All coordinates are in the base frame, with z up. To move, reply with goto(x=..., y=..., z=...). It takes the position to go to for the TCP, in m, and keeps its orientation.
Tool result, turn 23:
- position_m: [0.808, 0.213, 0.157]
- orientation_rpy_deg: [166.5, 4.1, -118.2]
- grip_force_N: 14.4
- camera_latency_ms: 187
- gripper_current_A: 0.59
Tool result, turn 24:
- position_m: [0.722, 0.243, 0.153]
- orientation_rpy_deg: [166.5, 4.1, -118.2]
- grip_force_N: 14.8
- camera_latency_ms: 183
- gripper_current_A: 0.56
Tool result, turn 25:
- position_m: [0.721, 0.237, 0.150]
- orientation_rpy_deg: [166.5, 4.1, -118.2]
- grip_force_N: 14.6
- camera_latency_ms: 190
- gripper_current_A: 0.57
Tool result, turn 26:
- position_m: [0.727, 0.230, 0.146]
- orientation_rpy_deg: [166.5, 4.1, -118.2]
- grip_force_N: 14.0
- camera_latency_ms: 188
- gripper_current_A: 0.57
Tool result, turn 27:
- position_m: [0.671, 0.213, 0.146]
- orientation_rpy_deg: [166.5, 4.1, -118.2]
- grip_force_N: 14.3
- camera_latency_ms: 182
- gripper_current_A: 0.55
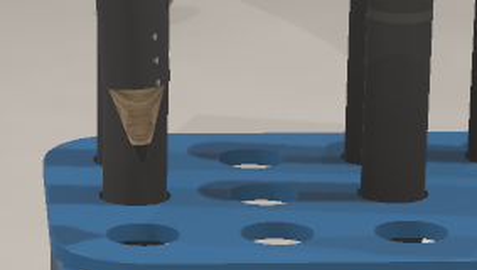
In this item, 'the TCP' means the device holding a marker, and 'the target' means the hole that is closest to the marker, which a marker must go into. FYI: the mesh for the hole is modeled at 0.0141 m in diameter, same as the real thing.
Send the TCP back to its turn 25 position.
goto(x=0.721, y=0.237, z=0.150)
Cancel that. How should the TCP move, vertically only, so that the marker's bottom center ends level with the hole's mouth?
goto(x=0.671, y=0.213, z=0.132)
